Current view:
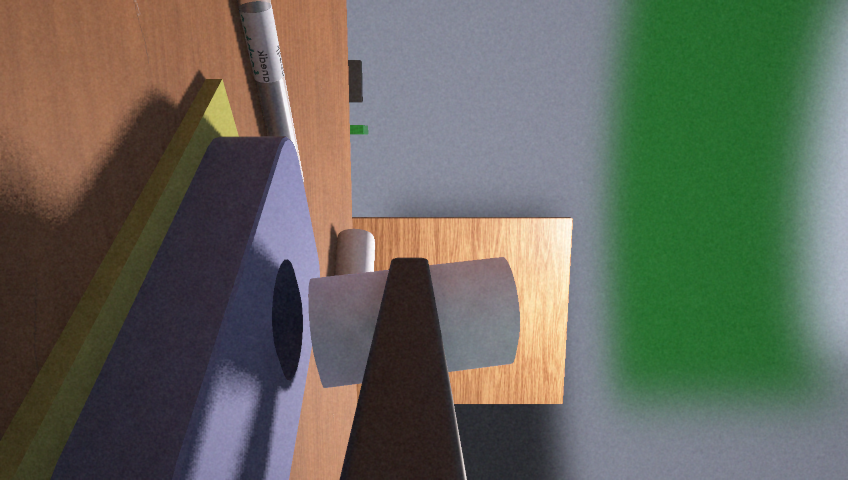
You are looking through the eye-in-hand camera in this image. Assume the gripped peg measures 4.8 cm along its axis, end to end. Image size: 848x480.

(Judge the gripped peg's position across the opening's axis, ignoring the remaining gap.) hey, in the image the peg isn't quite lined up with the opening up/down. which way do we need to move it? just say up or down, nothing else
up
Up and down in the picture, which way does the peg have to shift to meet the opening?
Up
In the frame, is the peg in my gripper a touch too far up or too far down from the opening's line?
down
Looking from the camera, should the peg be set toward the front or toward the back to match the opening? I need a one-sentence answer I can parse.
It should be set toward the front.
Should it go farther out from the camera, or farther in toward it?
Farther in toward the camera, 5.1 mm.
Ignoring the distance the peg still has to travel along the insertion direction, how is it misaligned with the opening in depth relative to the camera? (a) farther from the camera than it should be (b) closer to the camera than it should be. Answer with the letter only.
a
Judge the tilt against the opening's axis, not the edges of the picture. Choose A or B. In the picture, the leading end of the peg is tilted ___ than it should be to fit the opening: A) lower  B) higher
A
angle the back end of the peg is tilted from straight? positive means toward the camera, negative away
-3.9°
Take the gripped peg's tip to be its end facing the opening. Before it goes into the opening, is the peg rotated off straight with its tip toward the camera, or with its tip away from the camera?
It's rotated with its tip toward the camera.
